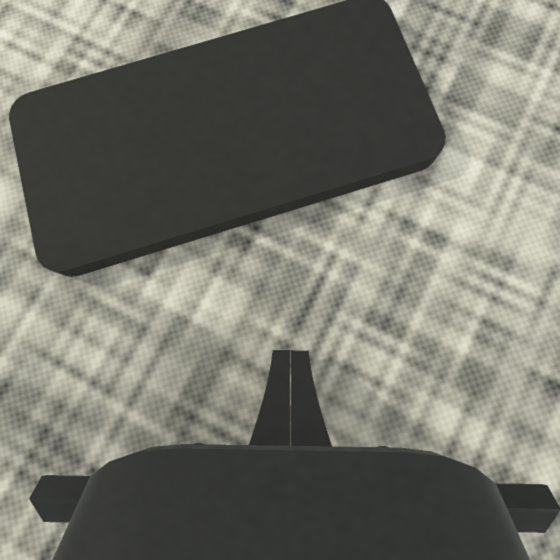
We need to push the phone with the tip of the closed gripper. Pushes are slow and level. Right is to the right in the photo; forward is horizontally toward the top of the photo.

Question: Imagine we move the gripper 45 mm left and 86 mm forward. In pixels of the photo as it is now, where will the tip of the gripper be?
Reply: (165, 115)

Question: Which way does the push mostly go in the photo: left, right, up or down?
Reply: up

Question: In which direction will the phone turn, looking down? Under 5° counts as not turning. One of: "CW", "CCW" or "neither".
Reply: CW
